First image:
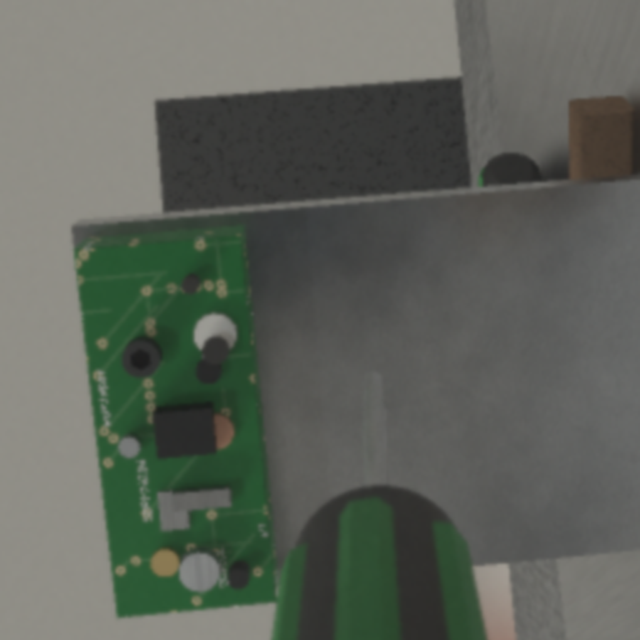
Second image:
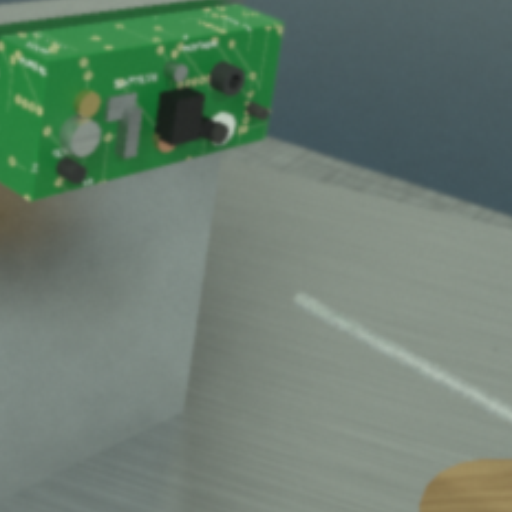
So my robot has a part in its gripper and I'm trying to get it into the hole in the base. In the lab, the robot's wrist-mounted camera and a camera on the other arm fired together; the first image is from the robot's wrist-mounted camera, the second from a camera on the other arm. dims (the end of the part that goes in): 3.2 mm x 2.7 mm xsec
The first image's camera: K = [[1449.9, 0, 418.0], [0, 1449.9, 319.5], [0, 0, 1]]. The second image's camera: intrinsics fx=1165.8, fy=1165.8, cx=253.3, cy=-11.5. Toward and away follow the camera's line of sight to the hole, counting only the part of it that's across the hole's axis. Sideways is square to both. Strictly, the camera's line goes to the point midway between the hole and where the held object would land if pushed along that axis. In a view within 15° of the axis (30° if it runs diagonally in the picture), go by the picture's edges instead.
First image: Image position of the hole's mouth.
(140, 359)
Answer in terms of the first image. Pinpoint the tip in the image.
(372, 379)
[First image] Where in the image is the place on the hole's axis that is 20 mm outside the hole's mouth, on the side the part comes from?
(127, 384)
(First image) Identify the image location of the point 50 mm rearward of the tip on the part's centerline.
(376, 473)
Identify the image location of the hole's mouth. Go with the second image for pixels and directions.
(234, 82)
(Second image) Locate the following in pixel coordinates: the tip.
(297, 298)
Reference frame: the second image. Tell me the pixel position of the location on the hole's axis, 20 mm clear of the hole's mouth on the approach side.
(301, 112)
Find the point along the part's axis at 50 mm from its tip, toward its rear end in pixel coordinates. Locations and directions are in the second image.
(494, 406)
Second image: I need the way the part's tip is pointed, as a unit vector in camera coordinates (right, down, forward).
[-0.71, -0.23, 0.66]
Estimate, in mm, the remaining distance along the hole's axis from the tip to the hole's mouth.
28.0 mm
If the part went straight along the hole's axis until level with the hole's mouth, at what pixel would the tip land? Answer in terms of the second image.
(207, 245)
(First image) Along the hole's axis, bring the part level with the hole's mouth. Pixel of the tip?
(365, 345)
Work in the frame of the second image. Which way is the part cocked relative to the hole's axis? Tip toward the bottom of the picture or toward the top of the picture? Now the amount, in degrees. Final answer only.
down, 1°
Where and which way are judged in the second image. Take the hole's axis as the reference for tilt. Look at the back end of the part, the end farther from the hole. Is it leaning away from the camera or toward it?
Toward it
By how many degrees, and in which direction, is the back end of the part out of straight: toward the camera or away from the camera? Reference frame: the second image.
2°, toward the camera
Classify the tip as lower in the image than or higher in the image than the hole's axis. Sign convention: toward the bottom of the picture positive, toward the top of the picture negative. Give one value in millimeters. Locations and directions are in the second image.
35.6
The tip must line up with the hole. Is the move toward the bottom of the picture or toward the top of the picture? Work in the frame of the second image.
up
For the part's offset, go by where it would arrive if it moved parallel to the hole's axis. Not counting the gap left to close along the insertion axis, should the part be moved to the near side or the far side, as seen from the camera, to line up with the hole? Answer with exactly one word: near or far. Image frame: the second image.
near
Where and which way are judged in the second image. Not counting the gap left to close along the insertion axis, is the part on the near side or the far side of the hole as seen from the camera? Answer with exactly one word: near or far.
far
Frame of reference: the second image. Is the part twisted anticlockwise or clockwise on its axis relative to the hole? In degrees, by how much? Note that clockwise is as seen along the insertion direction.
Can't tell exactly from this view: somewhere between 16° clockwise and 17° anticlockwise. A closer look or another angle would help.
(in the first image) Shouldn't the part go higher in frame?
No
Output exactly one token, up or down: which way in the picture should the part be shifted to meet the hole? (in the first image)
down
